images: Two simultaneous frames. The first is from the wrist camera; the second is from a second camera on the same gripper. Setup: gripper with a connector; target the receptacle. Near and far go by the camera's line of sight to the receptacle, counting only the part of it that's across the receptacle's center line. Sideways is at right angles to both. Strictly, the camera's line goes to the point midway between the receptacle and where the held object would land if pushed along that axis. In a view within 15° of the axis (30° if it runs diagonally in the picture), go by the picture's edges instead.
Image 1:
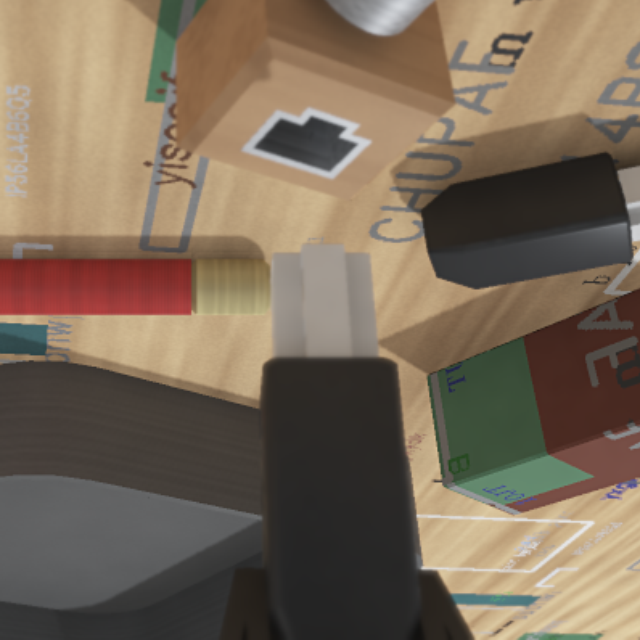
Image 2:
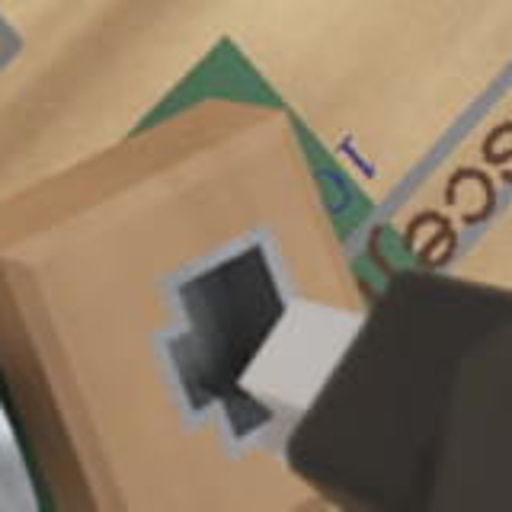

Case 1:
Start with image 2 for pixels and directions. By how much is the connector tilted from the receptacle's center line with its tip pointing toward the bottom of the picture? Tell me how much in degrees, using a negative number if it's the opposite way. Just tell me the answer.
2

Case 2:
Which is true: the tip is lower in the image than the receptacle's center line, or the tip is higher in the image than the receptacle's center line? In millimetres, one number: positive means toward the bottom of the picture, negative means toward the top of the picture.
0.8

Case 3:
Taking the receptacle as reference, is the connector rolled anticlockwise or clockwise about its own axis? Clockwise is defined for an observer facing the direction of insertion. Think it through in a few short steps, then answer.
Across its tip, its midline runs from [291, 449] to [364, 334]
Matched to the receptacle, that would run from [272, 423] to [382, 359]
So it's rolled about 28° anticlockwise
=> Anticlockwise

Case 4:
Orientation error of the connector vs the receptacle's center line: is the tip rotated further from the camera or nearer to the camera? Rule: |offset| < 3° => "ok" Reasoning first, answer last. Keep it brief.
If it were straight, the connector would be seen about 23° from end-on
It's seen about 25° from end-on
Its rear end leans 25 - 23 = 2° further from the camera, so its tip points nearer to the camera
=> ok
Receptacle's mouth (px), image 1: [305, 145]
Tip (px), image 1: [319, 265]
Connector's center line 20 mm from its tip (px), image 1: [328, 422]
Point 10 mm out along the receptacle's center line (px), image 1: [311, 208]
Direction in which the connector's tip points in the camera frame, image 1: [0.01, -0.83, 0.56]
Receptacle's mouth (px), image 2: [247, 340]
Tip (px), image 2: [328, 391]
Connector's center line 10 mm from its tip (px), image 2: [391, 413]
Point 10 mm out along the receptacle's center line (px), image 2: [293, 361]
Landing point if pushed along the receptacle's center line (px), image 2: [238, 348]
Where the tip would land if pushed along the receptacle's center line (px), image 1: [308, 141]
